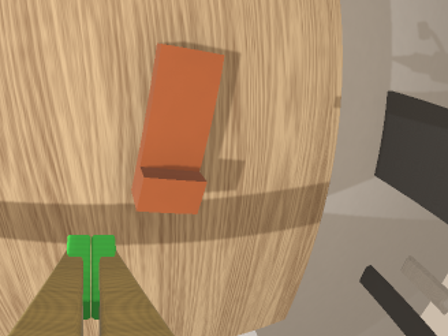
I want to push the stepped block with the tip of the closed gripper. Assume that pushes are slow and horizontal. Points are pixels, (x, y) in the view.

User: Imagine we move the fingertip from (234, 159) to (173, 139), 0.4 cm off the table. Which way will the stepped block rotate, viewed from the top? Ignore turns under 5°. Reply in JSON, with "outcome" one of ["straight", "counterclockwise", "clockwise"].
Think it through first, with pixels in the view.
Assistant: In the view, it goes mostly left.
The center of mass is at (175, 142).
The push's line passes through the center of mass.
Pushing left, through the center of mass, slides it with almost no turn.
Answer: {"outcome": "straight"}
